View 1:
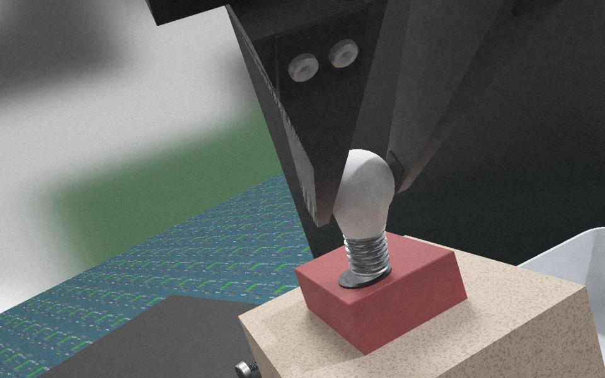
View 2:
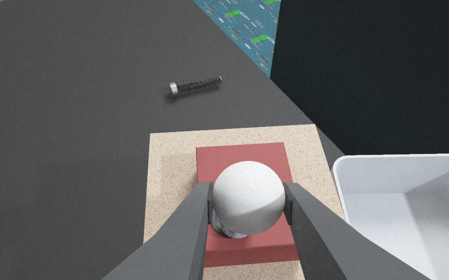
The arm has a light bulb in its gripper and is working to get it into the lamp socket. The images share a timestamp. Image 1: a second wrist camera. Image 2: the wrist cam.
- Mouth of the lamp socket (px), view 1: [364, 273]
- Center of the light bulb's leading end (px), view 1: [369, 266]
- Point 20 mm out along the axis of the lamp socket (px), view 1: [349, 229]
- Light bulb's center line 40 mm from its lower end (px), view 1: [355, 174]
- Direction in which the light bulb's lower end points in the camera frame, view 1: [0.18, 0.93, 0.33]
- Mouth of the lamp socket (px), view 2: [233, 215]
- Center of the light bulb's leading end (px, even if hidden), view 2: [236, 221]
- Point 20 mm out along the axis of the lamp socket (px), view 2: [234, 194]
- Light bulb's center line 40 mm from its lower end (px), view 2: [250, 193]
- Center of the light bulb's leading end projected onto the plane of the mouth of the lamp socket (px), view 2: [236, 224]
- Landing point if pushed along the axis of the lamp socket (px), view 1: [372, 275]
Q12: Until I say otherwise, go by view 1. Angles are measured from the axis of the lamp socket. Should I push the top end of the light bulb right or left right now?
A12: Left
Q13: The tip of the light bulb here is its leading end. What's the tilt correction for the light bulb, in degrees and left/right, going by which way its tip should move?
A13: 8° right
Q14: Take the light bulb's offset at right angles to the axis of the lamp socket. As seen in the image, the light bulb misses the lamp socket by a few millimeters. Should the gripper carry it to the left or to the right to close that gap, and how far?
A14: To the left, 2.9 mm
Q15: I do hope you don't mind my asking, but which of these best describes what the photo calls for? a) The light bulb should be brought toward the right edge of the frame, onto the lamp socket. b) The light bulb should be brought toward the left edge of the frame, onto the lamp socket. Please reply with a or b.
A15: b
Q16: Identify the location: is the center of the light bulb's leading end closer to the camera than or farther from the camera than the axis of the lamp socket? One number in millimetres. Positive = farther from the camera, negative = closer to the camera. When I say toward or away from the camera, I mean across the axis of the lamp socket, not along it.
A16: -4.3
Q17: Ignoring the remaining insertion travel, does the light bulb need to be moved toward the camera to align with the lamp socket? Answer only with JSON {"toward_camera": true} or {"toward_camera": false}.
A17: {"toward_camera": false}
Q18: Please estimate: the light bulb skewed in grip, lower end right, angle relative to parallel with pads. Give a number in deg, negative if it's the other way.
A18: -6
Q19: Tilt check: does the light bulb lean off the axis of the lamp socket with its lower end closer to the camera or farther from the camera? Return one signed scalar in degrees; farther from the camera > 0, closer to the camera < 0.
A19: +8
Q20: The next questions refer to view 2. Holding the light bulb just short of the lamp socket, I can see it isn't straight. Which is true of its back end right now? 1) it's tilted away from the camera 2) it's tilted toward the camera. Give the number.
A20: 2
